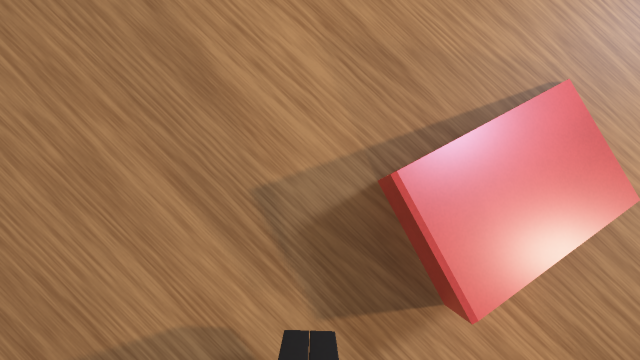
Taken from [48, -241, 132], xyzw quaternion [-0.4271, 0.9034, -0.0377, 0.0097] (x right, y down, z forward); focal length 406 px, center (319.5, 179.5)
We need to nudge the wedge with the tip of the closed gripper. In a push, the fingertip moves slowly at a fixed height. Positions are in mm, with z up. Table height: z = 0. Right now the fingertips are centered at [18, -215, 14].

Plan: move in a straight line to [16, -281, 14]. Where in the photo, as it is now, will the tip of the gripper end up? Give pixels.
[488, 211]

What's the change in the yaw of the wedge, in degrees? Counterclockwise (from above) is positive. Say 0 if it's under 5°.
0

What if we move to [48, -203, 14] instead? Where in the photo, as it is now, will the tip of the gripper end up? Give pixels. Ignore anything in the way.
[210, 295]
